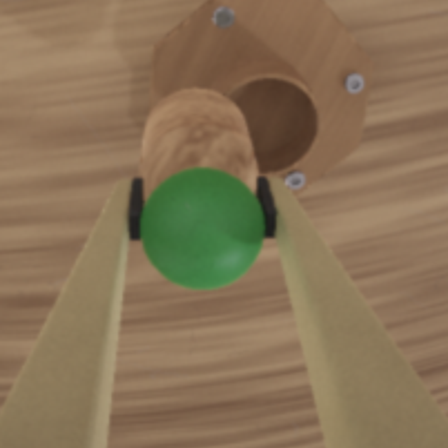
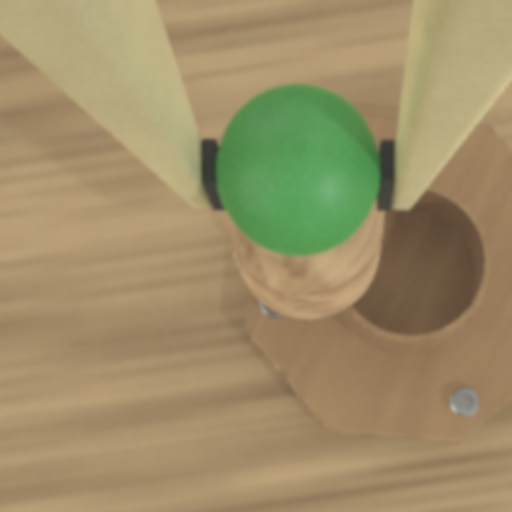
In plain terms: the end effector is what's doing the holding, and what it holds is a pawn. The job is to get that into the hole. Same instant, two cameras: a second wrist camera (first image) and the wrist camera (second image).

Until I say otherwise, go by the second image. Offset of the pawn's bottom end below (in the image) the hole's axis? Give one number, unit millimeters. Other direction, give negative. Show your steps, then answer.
Leading end at (308, 248), hole at (411, 262)
Gap along the axis ≈ 7.4 mm
Pushed straight in, it lands at (309, 257)
Its miss has a component of 5.1 px toward the top of the picture
Scale that way ≈ 5.05 px/mm
Offset = 5.1 / 5.05 = 1.0 mm
Final answer: -1.0
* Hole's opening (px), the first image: (267, 127)
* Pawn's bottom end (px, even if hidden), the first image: (195, 136)
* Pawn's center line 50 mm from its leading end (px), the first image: (203, 239)
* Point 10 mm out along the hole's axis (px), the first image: (272, 141)
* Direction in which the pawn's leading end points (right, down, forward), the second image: [0.02, 0.01, 1.00]
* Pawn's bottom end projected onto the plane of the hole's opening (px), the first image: (194, 125)
